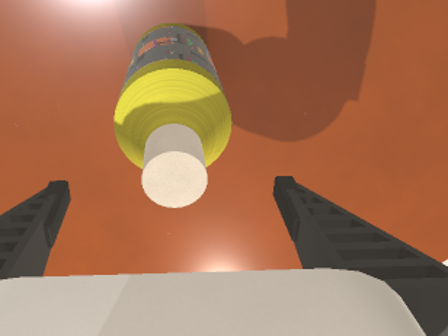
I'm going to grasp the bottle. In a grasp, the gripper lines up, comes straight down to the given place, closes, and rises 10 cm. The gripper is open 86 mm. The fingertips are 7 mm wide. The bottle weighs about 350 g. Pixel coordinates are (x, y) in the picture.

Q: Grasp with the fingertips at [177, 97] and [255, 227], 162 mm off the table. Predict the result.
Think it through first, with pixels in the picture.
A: Way in: clear.
The fingers overlap it by 28 mm from their tips.
They only catch its edge, so the first finger pushes it aside.
Answer: A finger catches its edge, and pushes it aside.
